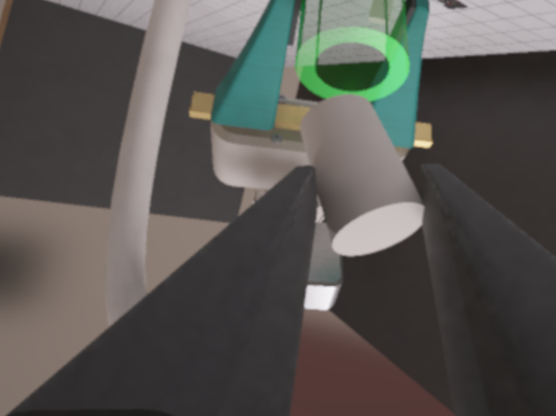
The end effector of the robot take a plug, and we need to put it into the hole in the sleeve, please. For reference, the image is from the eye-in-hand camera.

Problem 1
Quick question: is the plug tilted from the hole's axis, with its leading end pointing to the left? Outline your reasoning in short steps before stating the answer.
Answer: Leading end at (336, 120)
30 mm back along its center line: (375, 217)
If it were straight, that would be at (333, 225)
The difference has a component of 42.1 px to the right
At about 4.31 px/mm, that's 42.1 / 4.31 = 9.8 mm
Its back end leans asin(9.8 / 30) = 19° that way, so its leading end points to the left
=> yes

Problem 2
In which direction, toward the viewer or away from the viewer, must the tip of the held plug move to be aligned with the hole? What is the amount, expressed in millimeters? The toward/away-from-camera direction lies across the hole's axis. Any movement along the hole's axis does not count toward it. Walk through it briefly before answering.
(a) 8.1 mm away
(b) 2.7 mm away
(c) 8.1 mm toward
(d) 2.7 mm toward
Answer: Leading end at (336, 120), hole at (352, 68)
Gap along the axis ≈ 20.6 mm
Pushed straight in, it lands at (338, 62)
Its miss has a component of 6.1 px toward the viewer
Scale that way ≈ 2.28 px/mm
Offset = 6.1 / 2.28 = 2.7 mm
=> b
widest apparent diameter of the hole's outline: 75 px
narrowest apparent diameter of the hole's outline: 49 px
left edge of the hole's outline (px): (314, 67)
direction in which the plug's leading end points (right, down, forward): [-0.33, -0.76, 0.56]
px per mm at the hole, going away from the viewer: 2.2
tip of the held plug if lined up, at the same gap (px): (351, 126)
